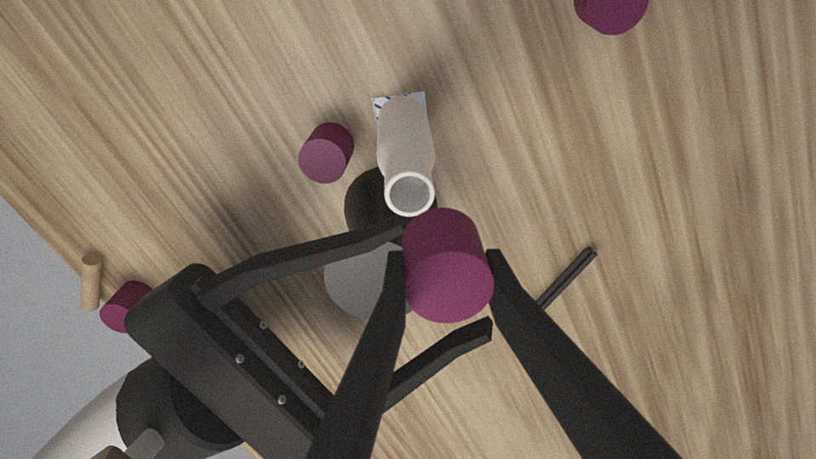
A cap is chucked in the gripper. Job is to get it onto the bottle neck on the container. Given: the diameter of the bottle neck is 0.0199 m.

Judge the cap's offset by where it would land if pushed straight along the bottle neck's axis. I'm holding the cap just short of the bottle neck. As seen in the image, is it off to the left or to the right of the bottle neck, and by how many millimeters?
To the right, 8.7 mm

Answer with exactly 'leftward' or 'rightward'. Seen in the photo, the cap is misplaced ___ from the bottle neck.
rightward

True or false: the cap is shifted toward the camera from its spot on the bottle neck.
False
